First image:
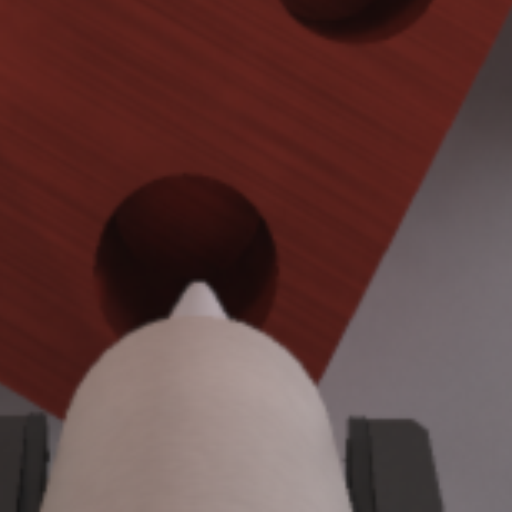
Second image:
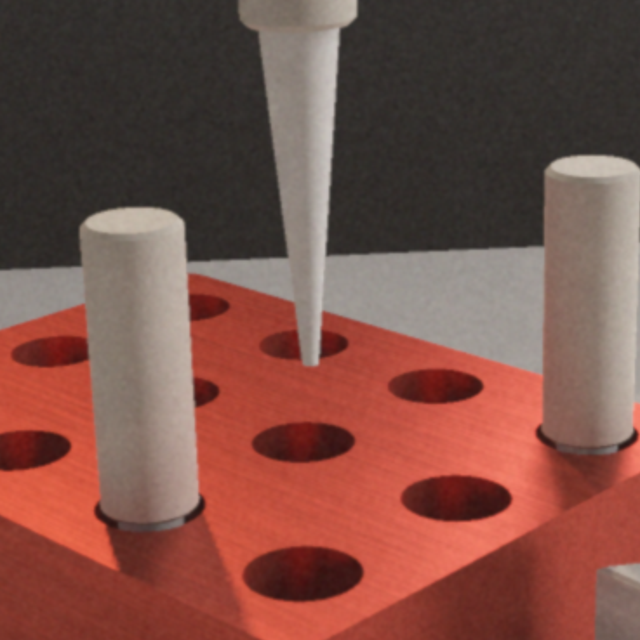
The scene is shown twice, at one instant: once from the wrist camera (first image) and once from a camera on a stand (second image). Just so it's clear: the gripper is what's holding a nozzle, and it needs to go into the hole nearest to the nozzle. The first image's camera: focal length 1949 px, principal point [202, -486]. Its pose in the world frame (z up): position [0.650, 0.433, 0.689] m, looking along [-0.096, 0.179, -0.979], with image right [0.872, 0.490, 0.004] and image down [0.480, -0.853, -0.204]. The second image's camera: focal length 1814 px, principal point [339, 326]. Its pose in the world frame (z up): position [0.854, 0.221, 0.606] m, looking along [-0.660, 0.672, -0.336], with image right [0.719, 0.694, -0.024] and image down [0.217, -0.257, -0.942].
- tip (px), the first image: [198, 296]
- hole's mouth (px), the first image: [186, 270]
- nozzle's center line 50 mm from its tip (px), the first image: [197, 445]
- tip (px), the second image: [310, 363]
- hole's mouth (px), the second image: [303, 573]
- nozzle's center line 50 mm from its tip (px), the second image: [299, 42]
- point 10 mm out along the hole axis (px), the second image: [301, 516]
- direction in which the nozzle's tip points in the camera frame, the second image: [0.03, 0.94, 0.34]
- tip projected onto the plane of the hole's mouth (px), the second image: [316, 563]
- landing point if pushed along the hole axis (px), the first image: [198, 234]

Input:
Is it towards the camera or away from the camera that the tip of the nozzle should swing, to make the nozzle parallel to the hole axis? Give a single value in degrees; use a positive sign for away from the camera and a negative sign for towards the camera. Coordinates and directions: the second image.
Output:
0

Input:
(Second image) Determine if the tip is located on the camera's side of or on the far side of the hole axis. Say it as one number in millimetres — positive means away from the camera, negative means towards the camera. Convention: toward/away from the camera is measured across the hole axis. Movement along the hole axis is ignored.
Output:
3

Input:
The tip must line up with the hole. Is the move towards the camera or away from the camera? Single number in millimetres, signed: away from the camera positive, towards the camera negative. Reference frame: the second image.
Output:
-3

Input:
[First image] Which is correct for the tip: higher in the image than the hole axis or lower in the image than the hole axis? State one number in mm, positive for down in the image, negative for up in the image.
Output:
-4

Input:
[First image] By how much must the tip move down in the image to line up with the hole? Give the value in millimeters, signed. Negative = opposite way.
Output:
4

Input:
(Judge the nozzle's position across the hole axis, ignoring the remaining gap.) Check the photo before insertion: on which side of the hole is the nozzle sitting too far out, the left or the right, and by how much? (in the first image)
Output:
The right, 1 mm

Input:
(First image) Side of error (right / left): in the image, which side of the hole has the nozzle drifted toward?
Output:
Right
